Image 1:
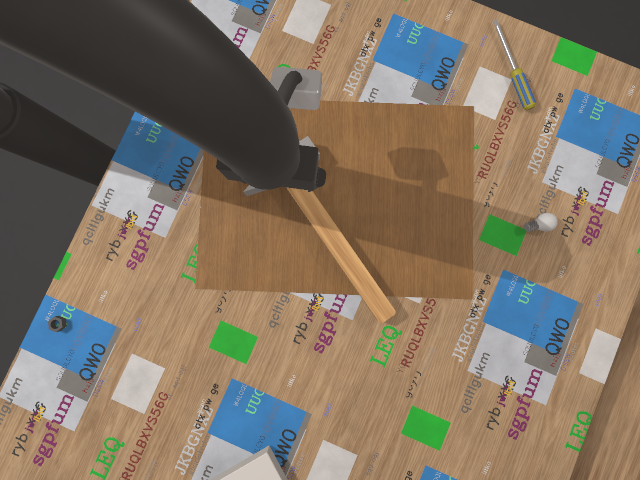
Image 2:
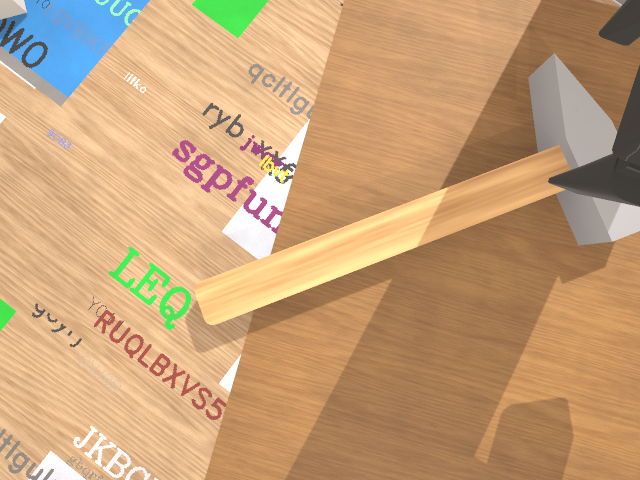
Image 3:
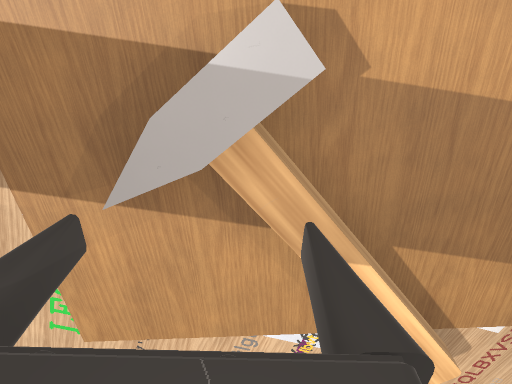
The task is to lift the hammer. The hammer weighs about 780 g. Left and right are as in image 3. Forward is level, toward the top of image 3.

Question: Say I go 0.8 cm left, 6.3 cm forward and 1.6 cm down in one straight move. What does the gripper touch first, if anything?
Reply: Nothing
